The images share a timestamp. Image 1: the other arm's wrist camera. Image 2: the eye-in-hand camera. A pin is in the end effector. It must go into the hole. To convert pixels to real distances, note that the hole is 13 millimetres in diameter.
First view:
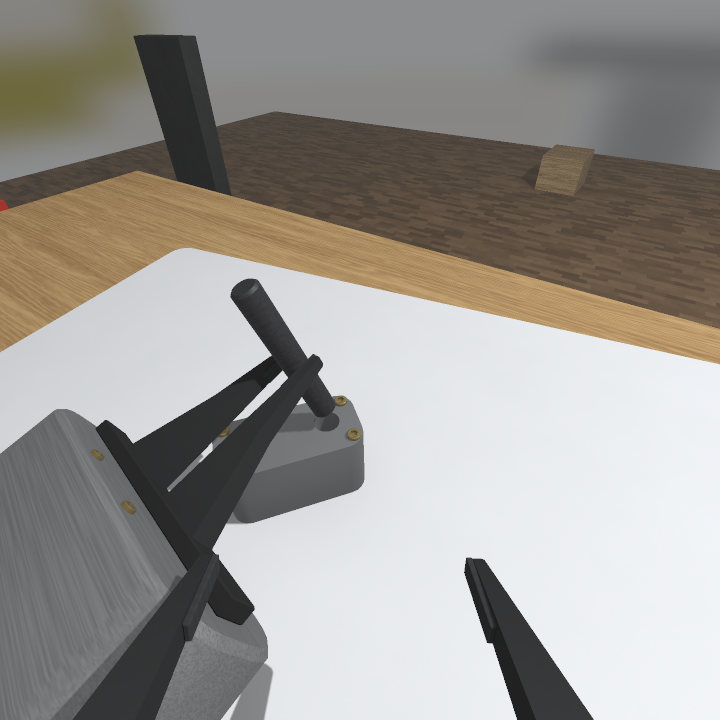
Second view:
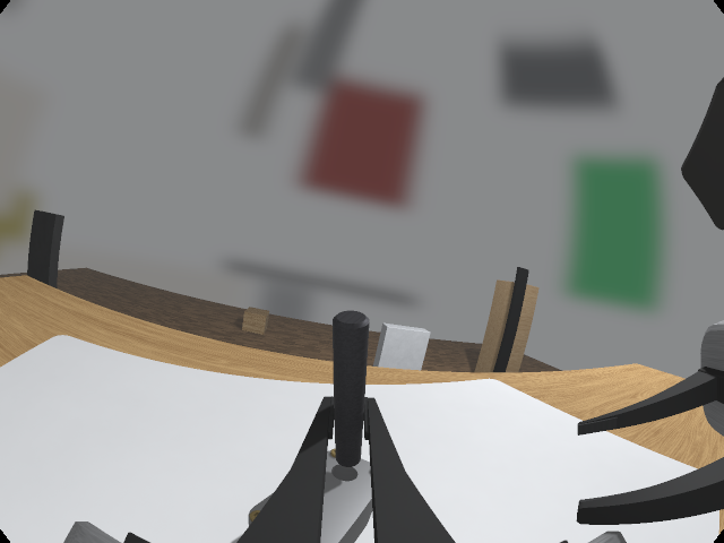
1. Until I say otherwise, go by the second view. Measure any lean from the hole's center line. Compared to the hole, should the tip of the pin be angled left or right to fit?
Left.

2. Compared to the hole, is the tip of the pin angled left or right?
Right.

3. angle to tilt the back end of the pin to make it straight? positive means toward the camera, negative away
-17°

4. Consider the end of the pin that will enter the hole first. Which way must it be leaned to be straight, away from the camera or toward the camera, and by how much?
Toward the camera, 17°

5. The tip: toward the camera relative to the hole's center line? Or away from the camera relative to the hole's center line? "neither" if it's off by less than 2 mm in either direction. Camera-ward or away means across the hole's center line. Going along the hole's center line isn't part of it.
neither
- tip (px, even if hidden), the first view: (325, 408)
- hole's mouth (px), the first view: (326, 421)
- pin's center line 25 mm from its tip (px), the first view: (303, 376)
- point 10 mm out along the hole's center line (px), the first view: (325, 408)
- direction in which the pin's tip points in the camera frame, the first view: [0.32, 0.66, 0.68]
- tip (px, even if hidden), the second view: (348, 458)
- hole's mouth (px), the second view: (344, 472)
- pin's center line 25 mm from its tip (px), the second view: (348, 426)
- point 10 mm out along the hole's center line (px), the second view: (348, 458)
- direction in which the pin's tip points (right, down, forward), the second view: [-0.04, 0.96, 0.29]
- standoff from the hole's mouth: 10 mm
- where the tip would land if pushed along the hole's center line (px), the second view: (344, 472)
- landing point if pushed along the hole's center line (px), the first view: (326, 421)

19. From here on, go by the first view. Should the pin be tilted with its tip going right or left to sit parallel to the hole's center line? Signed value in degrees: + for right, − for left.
-18

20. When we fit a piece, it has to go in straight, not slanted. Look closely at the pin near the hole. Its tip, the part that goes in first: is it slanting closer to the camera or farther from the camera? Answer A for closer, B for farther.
B
